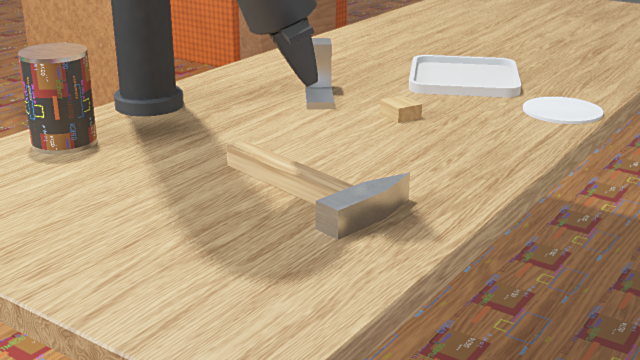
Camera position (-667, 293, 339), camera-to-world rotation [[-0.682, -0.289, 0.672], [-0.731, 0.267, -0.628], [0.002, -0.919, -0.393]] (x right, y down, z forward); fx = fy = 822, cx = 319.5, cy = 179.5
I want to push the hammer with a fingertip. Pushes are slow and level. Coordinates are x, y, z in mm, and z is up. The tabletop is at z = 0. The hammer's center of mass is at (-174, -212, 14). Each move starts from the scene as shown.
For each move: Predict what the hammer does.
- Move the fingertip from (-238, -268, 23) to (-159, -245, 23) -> It slides, and turns counterclockwise by about 35° (seen from above).
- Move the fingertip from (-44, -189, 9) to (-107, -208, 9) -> It slides, and turns clockwise by about 10° (seen from above).
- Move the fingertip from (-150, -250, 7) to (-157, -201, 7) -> It slides, and turns counterclockwise by about 45° (seen from above).
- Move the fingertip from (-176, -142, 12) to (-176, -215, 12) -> It slides along with almost no turn.
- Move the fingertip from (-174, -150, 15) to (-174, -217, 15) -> It slides along with almost no turn.
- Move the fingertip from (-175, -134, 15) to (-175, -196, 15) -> It slides along with almost no turn.
